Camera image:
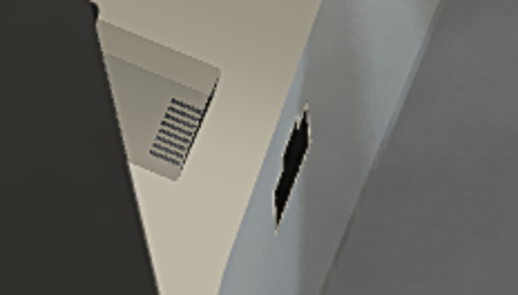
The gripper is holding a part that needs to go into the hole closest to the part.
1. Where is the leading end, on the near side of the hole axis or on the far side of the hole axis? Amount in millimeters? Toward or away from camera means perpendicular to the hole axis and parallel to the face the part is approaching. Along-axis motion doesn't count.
0.6 mm to the far side
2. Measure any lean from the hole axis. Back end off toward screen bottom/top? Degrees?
Toward screen top, 8°
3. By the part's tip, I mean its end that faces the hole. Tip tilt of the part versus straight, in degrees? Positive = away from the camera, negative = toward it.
-5°
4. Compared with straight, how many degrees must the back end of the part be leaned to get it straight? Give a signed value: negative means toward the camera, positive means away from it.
-5°
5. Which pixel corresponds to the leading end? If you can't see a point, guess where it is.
(199, 125)
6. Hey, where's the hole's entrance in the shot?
(291, 168)
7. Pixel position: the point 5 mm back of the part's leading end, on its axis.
(157, 108)
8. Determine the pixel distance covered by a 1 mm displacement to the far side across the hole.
1.9
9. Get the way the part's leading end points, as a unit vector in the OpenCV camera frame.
[0.92, 0.37, -0.07]
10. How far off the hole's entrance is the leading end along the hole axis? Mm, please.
10.9 mm
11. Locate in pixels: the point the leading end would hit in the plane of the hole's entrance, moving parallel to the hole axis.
(294, 149)
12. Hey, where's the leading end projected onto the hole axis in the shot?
(195, 144)
